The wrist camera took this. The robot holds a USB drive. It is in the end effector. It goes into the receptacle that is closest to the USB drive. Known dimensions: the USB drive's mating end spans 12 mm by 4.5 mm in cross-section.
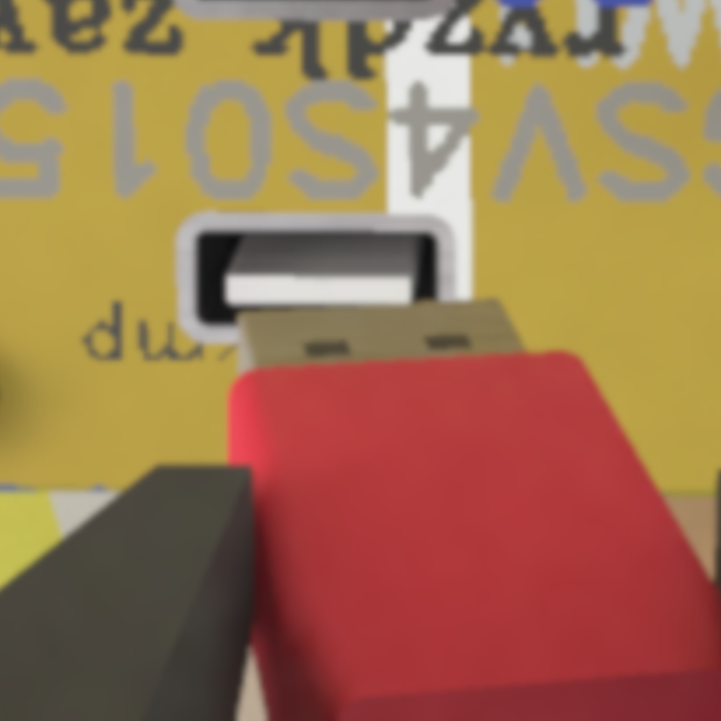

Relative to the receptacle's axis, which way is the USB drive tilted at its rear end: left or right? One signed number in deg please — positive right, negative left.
12
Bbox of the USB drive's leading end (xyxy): [237, 295, 501, 406]
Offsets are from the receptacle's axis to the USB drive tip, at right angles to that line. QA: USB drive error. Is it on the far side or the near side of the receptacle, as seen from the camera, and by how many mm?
Near side, 4.3 mm
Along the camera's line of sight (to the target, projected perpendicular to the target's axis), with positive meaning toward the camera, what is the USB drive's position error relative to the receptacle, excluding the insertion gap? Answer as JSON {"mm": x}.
{"mm": 4.3}
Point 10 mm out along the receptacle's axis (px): [294, 346]
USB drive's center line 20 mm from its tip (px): [437, 526]
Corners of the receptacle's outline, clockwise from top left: [193, 228], [439, 230], [439, 327], [195, 326]
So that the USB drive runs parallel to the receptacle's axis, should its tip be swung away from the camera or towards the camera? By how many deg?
4° towards
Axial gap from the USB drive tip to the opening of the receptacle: 19.2 mm
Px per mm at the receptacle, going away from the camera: 18.5
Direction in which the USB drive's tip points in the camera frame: [-0.20, -0.11, 0.97]
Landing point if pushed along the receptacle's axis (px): [403, 219]
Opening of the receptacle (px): [316, 278]
